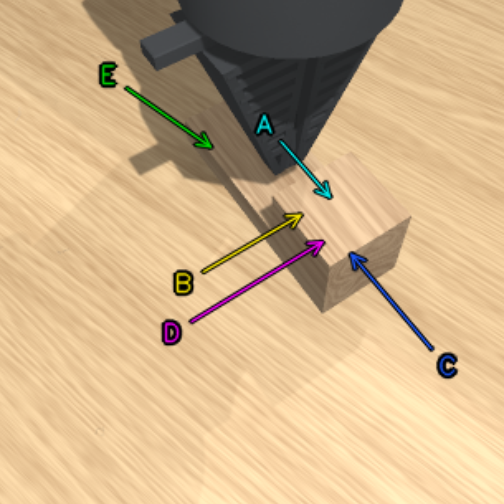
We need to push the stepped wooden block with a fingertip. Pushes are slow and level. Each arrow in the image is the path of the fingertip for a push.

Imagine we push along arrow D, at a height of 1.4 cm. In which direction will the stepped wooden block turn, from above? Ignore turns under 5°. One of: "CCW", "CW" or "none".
CCW
